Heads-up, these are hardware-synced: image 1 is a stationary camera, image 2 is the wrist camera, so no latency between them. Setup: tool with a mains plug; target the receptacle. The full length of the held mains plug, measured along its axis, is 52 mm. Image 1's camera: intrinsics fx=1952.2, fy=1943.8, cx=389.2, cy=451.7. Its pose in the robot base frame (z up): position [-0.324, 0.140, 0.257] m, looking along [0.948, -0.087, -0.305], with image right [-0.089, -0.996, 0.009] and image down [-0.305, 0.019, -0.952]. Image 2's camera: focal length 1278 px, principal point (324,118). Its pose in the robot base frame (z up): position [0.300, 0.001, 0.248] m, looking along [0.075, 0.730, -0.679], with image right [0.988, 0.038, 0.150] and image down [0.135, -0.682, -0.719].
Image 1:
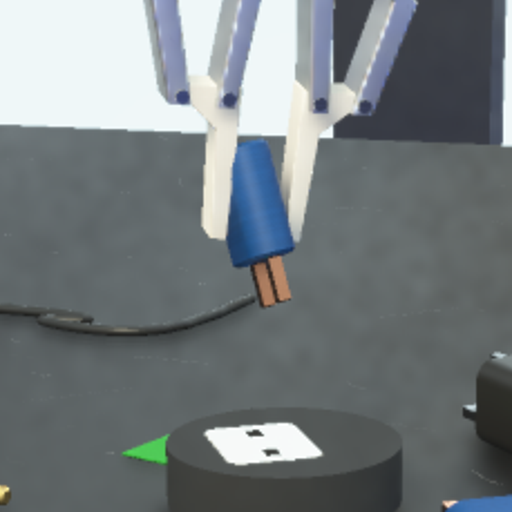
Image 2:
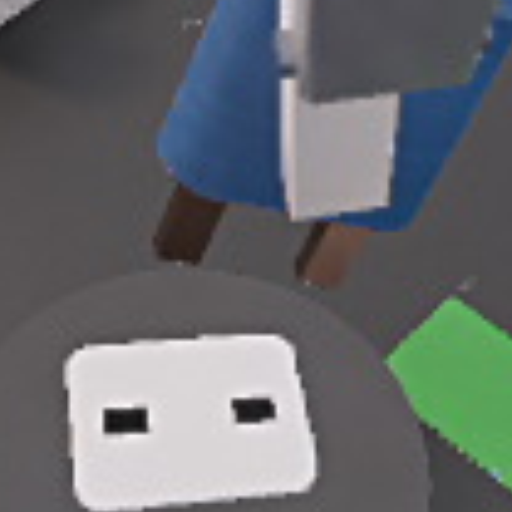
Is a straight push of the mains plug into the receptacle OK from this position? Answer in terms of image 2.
No. Tilt the mains plug's rear end 14.2° left and 14.4° toward the camera, pivoting on its leading end. Shift the mains plug 0.0049 m left and 0.0049 m away from the camera. Then push it straight in.
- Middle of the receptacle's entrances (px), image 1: (262,442)
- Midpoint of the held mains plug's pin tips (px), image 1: (275,304)
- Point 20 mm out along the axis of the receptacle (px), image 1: (262,385)
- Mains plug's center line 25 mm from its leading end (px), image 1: (256,230)
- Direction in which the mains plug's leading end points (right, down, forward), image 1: [0.25, 0.97, 0.07]
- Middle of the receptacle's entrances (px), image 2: (190,415)
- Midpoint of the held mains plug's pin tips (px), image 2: (245,267)
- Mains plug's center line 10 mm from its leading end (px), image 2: (272,213)
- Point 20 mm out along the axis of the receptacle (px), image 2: (200,345)
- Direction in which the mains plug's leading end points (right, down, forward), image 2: [-0.40, 0.80, 0.45]
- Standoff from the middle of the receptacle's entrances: 0.0465 m
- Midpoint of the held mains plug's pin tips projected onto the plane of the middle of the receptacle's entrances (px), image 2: (215,444)
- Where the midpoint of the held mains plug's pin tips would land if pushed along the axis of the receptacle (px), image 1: (277,438)
